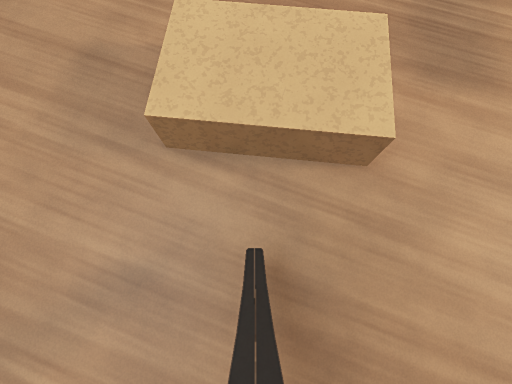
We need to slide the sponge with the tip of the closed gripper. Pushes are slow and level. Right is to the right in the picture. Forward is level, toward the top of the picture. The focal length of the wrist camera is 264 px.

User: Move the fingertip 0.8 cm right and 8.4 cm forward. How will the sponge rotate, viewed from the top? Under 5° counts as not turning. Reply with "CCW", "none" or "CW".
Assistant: none

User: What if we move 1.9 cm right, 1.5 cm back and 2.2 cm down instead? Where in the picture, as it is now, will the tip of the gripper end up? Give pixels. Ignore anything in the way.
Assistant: [298, 290]

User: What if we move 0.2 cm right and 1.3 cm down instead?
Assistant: [258, 255]

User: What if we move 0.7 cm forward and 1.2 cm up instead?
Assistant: [254, 229]

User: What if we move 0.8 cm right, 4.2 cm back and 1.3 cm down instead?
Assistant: [276, 368]
